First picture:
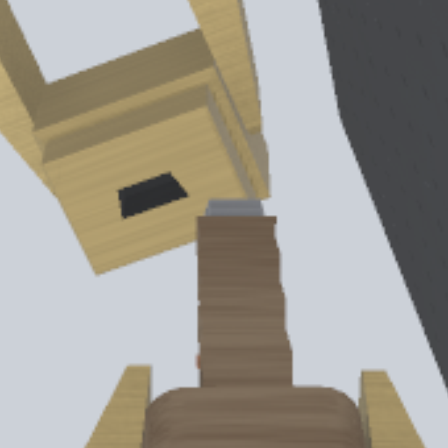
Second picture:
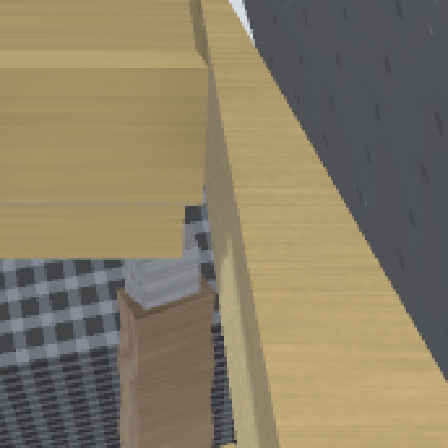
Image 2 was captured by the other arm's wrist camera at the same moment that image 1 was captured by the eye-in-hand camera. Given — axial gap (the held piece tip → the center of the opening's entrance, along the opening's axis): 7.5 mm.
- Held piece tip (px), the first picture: [234, 209]
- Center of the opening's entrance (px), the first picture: [149, 194]
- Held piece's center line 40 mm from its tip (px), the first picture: [247, 405]
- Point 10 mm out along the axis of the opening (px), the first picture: [146, 234]
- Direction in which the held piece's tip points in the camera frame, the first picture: [-0.04, -0.39, 0.92]
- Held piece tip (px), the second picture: [165, 245]
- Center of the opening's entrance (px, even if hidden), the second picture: [65, 200]
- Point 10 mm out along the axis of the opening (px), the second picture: [64, 280]
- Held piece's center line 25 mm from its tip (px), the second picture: [165, 430]
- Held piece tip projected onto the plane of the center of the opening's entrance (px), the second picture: [167, 186]
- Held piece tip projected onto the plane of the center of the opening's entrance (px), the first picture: [234, 180]
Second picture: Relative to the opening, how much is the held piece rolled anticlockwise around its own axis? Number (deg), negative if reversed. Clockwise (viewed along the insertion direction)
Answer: -23
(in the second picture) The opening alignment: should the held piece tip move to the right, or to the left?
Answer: Left
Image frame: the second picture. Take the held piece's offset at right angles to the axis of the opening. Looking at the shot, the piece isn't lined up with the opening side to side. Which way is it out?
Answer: Right
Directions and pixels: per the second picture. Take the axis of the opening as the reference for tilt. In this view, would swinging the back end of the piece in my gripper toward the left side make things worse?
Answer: No
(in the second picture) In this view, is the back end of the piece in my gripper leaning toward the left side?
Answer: No
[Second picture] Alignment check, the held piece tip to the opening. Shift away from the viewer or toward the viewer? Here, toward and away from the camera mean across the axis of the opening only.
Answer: Toward
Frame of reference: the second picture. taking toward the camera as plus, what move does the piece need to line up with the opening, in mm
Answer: +2.7 mm
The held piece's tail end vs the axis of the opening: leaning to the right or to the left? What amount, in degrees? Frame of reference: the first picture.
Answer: Right, 1°
